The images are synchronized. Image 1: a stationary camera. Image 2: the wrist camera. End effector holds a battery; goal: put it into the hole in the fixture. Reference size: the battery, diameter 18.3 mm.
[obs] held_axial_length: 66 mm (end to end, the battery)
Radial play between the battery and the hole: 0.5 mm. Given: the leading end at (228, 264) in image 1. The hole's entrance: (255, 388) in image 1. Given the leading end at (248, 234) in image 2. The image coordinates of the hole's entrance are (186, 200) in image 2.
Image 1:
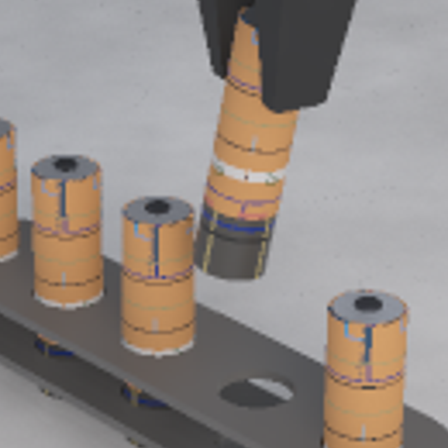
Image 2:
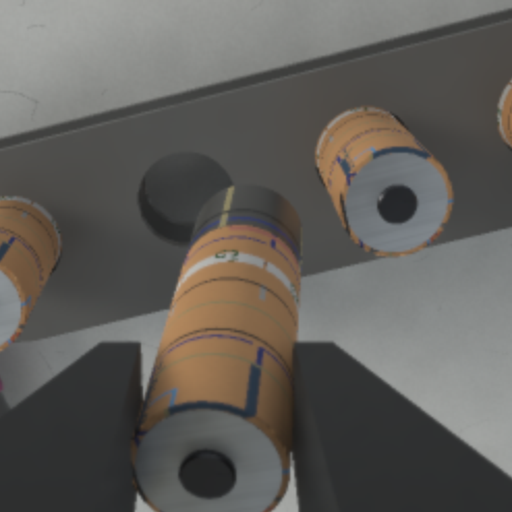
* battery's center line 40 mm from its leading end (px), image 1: (258, 116)
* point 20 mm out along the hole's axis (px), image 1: (257, 316)
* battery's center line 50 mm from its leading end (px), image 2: (221, 397)
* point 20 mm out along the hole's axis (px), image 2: (183, 228)
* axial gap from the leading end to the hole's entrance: 30 mm
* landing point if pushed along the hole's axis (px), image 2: (244, 192)
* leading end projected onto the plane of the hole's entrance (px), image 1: (227, 370)

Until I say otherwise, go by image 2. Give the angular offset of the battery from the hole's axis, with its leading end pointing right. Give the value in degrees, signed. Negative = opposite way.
6

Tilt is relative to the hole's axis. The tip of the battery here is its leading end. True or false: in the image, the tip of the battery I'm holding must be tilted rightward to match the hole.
False

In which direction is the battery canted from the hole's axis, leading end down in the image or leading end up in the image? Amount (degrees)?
up, 8°

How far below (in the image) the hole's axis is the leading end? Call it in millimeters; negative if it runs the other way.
-2

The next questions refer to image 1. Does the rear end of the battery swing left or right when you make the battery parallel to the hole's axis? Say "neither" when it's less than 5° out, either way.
left

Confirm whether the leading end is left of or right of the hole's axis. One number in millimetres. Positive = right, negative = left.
-7

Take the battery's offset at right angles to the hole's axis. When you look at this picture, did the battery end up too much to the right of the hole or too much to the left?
left

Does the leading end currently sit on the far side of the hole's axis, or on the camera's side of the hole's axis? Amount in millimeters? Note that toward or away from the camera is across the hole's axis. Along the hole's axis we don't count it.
far side, 9 mm

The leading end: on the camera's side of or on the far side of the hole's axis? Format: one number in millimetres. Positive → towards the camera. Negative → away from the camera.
-9
